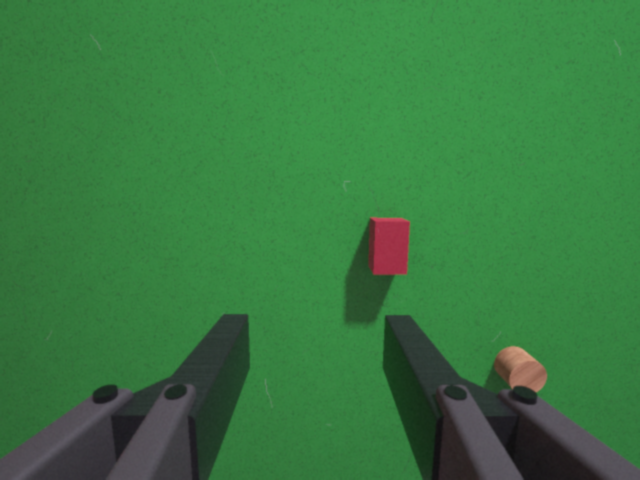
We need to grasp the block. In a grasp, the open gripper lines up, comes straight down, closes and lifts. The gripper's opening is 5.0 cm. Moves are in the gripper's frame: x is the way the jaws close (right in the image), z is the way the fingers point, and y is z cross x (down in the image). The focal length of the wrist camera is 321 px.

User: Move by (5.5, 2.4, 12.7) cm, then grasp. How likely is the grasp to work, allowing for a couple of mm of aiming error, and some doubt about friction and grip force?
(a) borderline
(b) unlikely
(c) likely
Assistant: b
